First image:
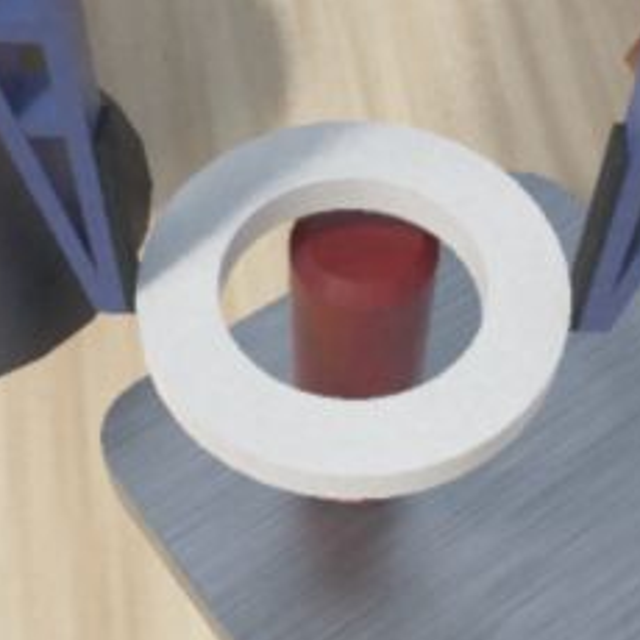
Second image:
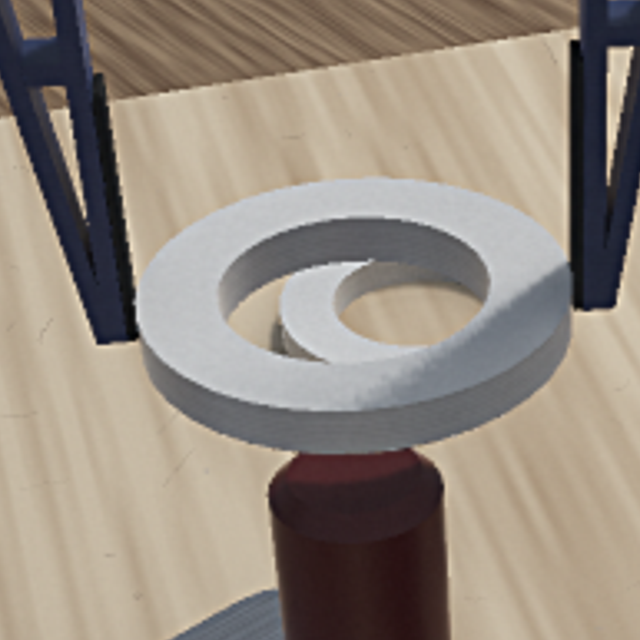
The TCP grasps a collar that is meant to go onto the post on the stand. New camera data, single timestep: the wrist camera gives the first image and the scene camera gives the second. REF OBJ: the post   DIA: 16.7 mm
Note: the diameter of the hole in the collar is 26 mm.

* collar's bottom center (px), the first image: [351, 312]
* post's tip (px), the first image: [364, 235]
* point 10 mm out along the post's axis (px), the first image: [367, 175]
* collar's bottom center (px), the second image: [356, 331]
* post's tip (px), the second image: [354, 472]
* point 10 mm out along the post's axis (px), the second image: [347, 381]
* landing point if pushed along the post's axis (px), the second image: [360, 387]
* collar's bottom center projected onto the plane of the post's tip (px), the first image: [349, 346]
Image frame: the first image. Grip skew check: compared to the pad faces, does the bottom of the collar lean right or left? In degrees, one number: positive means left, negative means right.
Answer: 0
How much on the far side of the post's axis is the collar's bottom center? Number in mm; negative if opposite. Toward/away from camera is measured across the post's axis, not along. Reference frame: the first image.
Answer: -14.3
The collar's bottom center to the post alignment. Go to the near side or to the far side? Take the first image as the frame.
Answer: far side
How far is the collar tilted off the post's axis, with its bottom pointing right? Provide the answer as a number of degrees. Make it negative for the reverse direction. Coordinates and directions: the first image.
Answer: 0
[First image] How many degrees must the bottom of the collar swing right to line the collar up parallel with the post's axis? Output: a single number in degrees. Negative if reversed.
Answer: 0
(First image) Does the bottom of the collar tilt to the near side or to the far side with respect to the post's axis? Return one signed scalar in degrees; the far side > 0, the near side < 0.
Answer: 0
